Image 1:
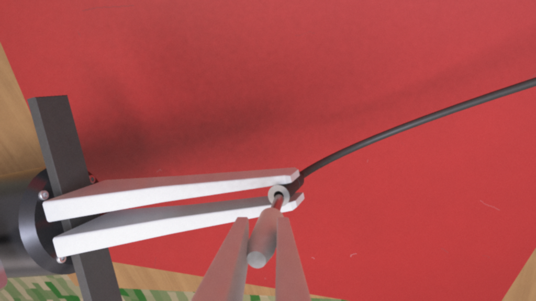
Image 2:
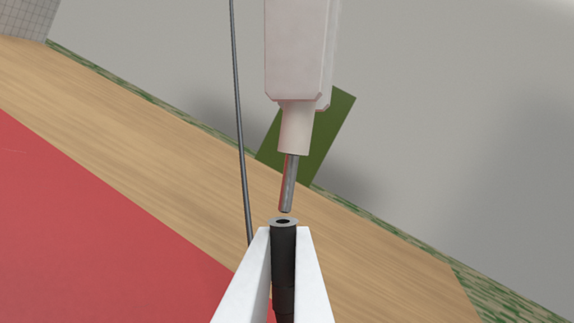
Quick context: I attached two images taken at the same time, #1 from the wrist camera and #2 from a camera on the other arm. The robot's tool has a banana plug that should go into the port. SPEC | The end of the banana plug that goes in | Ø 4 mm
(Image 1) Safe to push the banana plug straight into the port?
No. Tilt the banana plug's rear end 8° left and 8° up in the image, pivoting on its tip. Move the banana plug 1 mm left. Then slide it straight in.
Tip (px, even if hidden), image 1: (279, 198)
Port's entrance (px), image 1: (278, 196)
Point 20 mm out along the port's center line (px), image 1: (262, 211)
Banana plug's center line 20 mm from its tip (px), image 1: (270, 221)
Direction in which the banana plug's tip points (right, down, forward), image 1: [0.18, -0.31, 0.93]
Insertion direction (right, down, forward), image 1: [0.32, -0.18, 0.93]
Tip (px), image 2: (284, 212)
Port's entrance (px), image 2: (282, 221)
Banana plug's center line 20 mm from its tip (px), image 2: (293, 146)
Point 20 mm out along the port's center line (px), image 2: (281, 155)
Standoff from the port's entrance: 3 mm
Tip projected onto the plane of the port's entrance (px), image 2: (284, 220)
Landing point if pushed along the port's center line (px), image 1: (281, 196)
